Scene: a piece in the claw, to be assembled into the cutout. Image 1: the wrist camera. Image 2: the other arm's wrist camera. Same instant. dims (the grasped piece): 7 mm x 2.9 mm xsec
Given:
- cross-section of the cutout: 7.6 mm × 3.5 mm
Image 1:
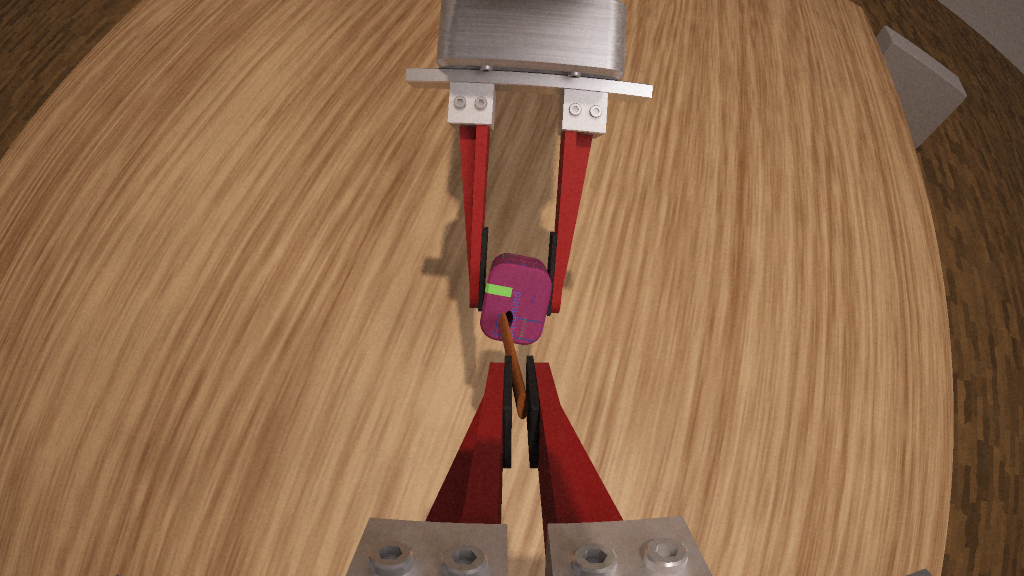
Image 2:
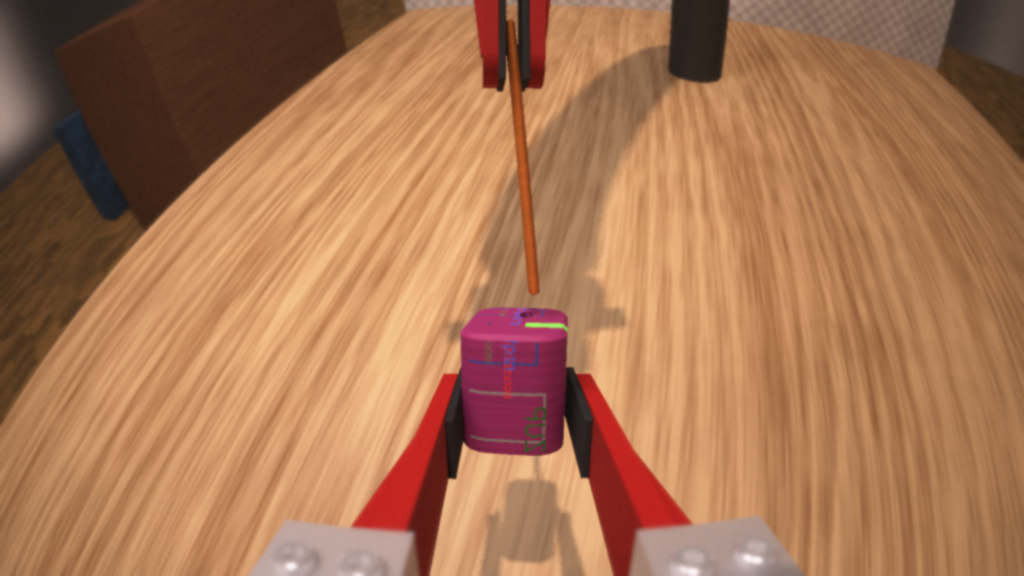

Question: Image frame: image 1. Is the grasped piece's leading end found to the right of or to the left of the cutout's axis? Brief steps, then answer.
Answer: Tip at [503, 321], cutout at [508, 320]
Gap along the axis ≈ 5.8 mm
Pushed straight in, it lands at [503, 317]
Its miss has a component of 4.6 px to the left
Scale that way ≈ 2.64 px/mm
Offset = 4.6 / 2.64 = 1.7 mm
Final answer: Left
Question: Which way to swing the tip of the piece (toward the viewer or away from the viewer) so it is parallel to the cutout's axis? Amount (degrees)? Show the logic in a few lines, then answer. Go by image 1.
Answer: Tip at [503, 321]
50 mm back along its center line: [515, 375]
If it were straight, that would be at [499, 372]
The difference has a component of 2.4 px away from the viewer
At about 3.41 px/mm, that's 2.4 / 3.41 = 0.7 mm
Its tail end leans asin(0.7 / 50) = 1° that way, so its tip points toward the viewer
Final answer: 1° away
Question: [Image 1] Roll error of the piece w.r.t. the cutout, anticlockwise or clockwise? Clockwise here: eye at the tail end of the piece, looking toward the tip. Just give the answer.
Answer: Anticlockwise
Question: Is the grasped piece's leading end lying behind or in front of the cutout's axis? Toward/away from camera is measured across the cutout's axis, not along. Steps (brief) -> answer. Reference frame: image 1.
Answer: Image 1: tip at [503, 321], cutout at [508, 320]
Image 2: tip at [534, 292], cutout at [526, 314]
Let g be the gap along the axis, d the offset away from image 1's camera, and s the offset to the right in image 1
s ≈ -1.8 mm
In image 1 it looks 0.4 mm out along the axis: 0.27 g + 0.96 d + 0.02 s = 0.4
In image 2 it looks 5.4 mm out along the axis: 0.98 g + 0.22 d - 0.01 s = 5.4
Solving: g = 5.8 mm, d = -1.2 mm
Final answer: In front
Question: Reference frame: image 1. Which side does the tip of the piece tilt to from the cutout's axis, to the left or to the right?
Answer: Left
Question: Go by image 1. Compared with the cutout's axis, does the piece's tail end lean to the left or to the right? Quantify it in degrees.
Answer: 5° right
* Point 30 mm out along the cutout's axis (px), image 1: [506, 346]
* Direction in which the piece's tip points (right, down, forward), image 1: [-0.08, -0.22, 0.97]
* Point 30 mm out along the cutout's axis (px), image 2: [527, 195]
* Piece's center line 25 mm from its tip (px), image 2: [525, 192]
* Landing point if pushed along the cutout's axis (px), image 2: [533, 315]
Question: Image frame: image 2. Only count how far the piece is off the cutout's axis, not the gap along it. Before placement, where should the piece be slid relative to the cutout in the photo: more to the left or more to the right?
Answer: It should be slid more to the left.
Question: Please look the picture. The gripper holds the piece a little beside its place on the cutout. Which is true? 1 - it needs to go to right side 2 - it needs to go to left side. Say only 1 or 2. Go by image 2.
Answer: 2
